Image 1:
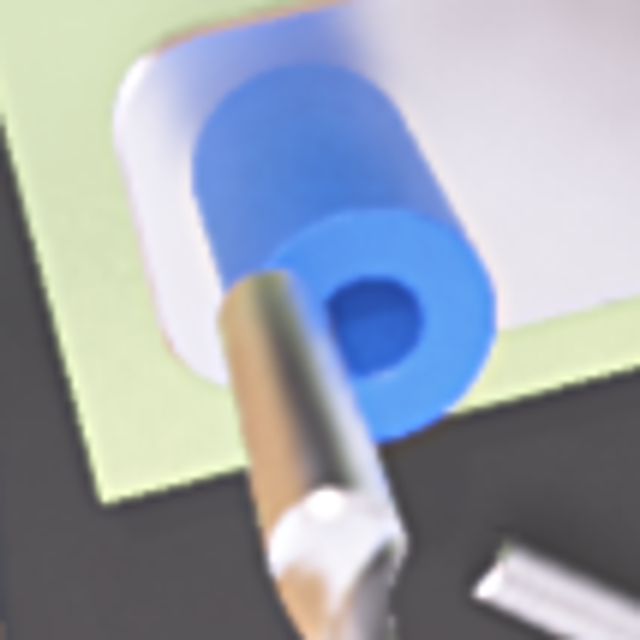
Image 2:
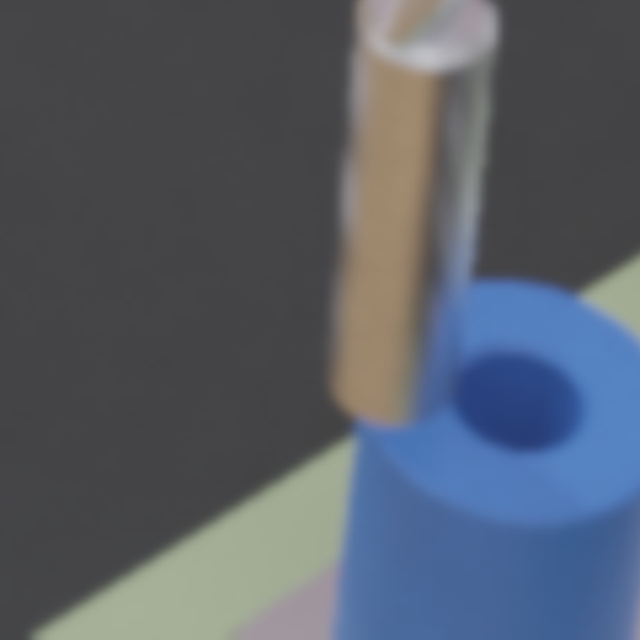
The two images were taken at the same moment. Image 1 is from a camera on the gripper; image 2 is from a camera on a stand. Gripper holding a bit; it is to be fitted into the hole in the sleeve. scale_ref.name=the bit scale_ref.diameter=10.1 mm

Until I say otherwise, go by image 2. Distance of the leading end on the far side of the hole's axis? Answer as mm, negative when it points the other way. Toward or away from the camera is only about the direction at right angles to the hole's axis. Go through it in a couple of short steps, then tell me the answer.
Image 2: leading end at [390, 384], hole at [519, 396]
Image 1: leading end at [269, 314], hole at [371, 329]
Let g be the gap along the axis, d the offset away from image 2's camera, and s the offset to the right in image 2
s ≈ -10.0 mm
In image 2 it looks -1.1 mm out along the axis: 0.67 g + 0.74 d + 0.02 s = -1.1
In image 1 it looks -4.8 mm out along the axis: 0.5 g - 0.43 d + 0.75 s = -4.8
Solving: g = 2.4 mm, d = -3.4 mm
Answer: -3.4
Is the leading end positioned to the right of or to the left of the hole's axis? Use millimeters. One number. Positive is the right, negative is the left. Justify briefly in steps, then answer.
Leading end at [390, 384], hole at [519, 396]
Gap along the axis ≈ 2.4 mm
Pushed straight in, it lands at [387, 405]
Its miss has a component of 129.0 px to the left
Scale that way ≈ 12.96 px/mm
Offset = 129.0 / 12.96 = 10.0 mm
Answer: -10.0
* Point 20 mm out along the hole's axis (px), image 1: [416, 438]
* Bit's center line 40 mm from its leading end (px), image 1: [339, 559]
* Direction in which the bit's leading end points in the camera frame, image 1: [-0.19, -0.38, 0.91]
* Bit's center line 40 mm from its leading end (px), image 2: [427, 7]
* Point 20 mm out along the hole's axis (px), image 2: [548, 215]
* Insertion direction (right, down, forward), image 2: [-0.02, 0.83, 0.56]
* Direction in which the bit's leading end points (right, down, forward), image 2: [0.00, 0.83, 0.56]
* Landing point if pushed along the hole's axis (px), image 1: [265, 302]
